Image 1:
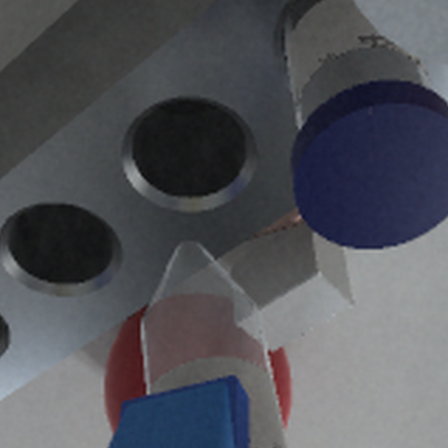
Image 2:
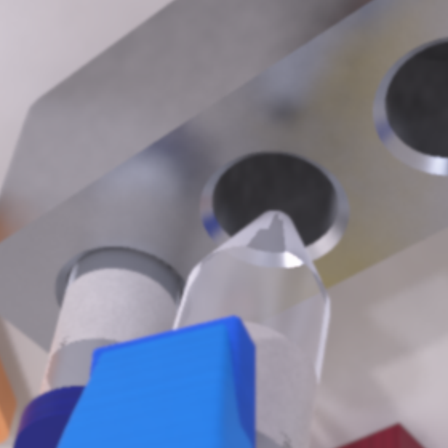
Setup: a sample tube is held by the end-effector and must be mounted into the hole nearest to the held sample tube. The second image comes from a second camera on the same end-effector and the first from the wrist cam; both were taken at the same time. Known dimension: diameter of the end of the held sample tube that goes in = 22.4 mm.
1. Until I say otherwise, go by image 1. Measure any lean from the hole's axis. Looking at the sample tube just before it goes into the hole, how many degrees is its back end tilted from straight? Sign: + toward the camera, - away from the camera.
-3°
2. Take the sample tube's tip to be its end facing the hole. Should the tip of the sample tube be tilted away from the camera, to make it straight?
Yes
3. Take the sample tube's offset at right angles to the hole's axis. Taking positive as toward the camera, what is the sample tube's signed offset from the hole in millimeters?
-10.7 mm
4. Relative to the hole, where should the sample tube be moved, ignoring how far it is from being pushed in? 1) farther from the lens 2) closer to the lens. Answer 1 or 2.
2
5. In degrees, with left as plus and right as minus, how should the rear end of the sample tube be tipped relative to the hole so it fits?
+5°
